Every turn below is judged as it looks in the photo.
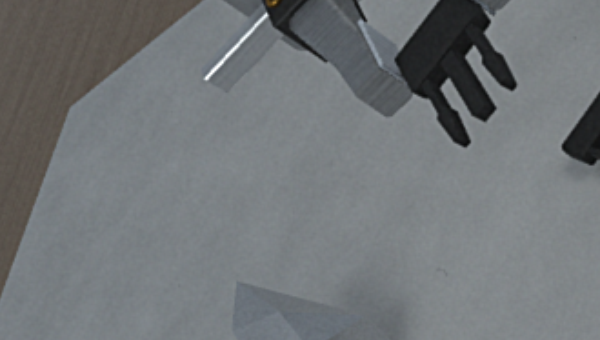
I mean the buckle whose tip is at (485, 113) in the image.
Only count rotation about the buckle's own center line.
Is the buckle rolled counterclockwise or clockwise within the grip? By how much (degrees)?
7.9° counterclockwise
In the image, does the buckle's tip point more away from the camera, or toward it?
toward
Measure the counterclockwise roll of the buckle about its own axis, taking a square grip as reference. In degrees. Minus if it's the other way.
7.9
